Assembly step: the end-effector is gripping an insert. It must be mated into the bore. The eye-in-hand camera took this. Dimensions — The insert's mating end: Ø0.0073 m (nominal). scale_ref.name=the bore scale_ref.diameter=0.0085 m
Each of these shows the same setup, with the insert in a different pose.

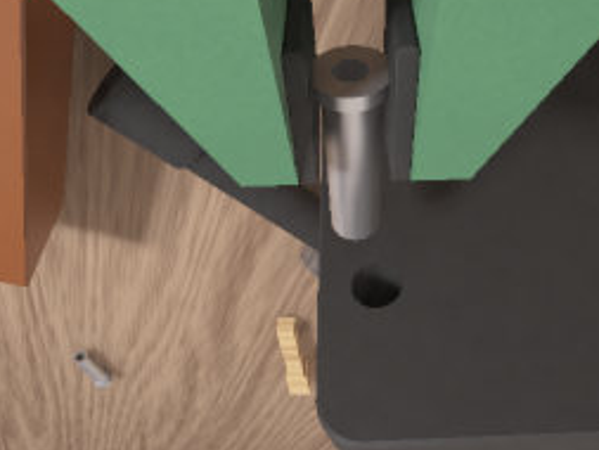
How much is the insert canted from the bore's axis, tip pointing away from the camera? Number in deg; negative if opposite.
2
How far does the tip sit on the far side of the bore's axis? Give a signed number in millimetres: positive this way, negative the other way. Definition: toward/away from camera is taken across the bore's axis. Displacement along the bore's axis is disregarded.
4
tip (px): (355, 220)
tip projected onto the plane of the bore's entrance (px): (368, 265)
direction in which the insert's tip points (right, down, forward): [0.08, 0.65, 0.75]

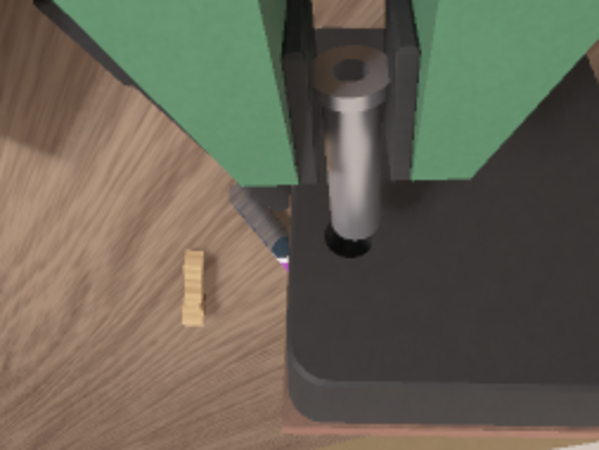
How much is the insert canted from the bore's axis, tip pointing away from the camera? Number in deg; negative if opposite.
-5
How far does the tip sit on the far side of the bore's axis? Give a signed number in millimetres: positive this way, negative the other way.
-3
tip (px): (355, 220)
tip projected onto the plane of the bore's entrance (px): (350, 251)
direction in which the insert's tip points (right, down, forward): [0.08, 0.65, 0.75]

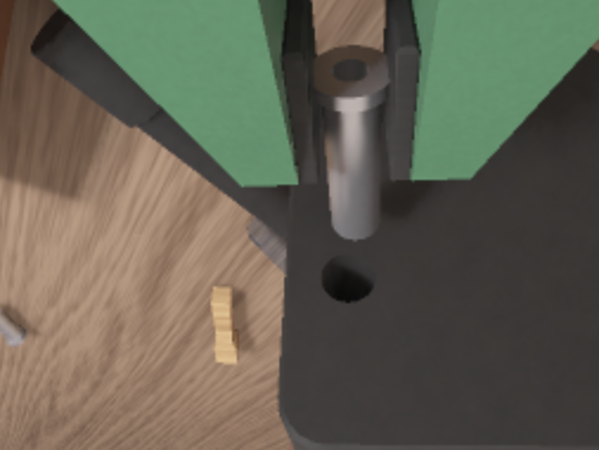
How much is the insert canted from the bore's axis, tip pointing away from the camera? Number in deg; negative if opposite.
-3
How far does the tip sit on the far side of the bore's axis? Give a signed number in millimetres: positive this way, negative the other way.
6
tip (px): (355, 220)
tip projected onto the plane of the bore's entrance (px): (355, 245)
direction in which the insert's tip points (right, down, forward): [0.08, 0.65, 0.75]
